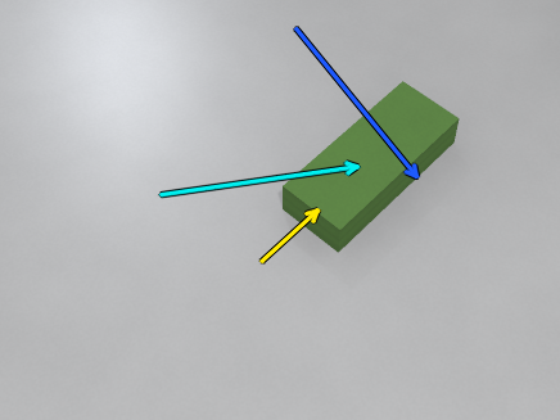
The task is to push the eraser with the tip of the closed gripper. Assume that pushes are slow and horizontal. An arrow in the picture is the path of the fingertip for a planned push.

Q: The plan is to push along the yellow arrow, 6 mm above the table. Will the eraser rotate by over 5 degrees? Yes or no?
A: No
